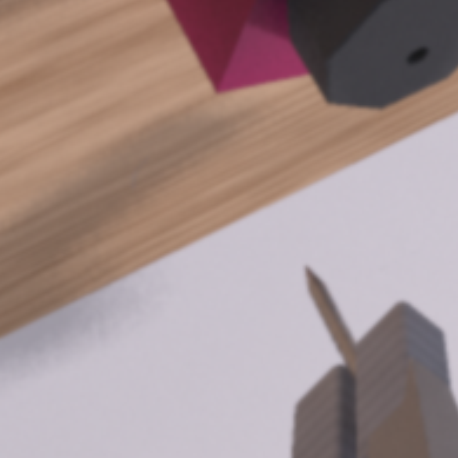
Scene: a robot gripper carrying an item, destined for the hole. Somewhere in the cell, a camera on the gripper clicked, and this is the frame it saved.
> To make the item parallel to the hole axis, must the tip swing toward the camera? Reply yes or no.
yes
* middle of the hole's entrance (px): (417,56)
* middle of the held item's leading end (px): (305,266)
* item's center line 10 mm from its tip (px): (339,331)
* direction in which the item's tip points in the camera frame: [-0.41, -0.58, 0.71]
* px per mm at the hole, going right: 7.4
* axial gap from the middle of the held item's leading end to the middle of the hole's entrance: 19.2 mm
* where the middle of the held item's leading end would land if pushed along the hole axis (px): (238,142)
